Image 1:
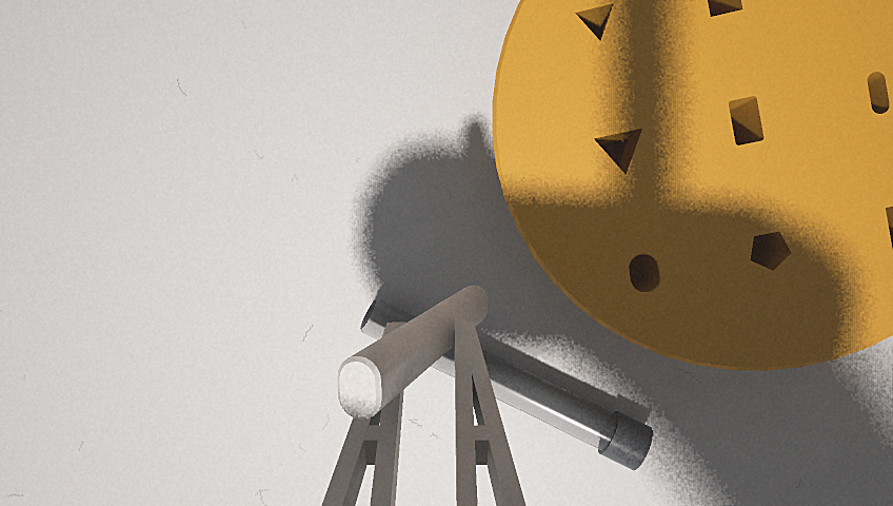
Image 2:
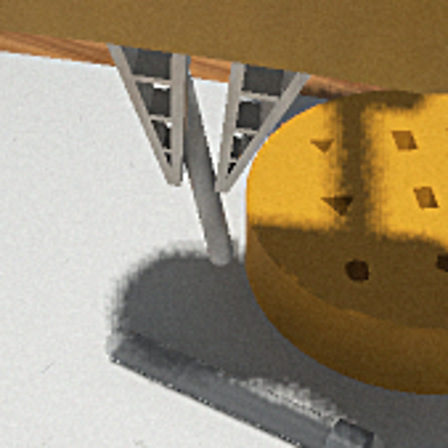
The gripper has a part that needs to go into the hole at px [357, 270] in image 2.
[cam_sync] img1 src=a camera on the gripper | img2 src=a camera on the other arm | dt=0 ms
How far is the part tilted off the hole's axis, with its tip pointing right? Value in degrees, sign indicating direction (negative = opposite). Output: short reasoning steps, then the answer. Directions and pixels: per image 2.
Tip at (222, 255)
50 mm back along its center line: (191, 133)
If it were straight, that would be at (221, 128)
The difference has a component of 29.5 px left
At about 3.5 px/mm, that's 29.5 / 3.5 = 8.4 mm
Its back end leans asin(8.4 / 50) = 10° that way, so its tip points right
Answer: 10

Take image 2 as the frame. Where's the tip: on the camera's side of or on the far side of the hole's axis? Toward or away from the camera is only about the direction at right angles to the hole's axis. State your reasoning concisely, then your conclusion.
Tip at (222, 255), hole at (357, 270)
Gap along the axis ≈ 9.9 mm
Pushed straight in, it lands at (222, 277)
Its miss has a component of 14.5 px towards the camera
Scale that way ≈ 2.18 px/mm
Offset = 14.5 / 2.18 = 6.7 mm
Answer: camera's side

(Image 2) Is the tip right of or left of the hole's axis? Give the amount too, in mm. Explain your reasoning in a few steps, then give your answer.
Tip at (222, 255), hole at (357, 270)
Gap along the axis ≈ 9.9 mm
Pushed straight in, it lands at (222, 277)
Its miss has a component of 134.6 px left
Scale that way ≈ 3.07 px/mm
Offset = 134.6 / 3.07 = 43.8 mm
Answer: left, 43.8 mm

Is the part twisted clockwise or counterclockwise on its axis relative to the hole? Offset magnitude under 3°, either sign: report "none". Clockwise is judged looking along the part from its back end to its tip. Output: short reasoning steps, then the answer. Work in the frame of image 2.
Across its tip, its midline runs from (213, 255) to (231, 254)
Matched to the hole, that would run from (213, 257) to (231, 253)
So it's rolled about 11° clockwise
Answer: clockwise

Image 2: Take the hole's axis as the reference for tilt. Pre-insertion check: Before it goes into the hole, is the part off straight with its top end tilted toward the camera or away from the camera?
Its top end is tilted 2° toward the camera.
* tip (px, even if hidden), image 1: (474, 303)
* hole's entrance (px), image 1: (644, 273)
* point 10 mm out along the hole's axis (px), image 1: (652, 277)
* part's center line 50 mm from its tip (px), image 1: (405, 353)
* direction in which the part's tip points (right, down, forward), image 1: [0.29, -0.10, 0.95]
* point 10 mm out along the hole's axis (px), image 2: (360, 248)
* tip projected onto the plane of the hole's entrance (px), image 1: (477, 298)
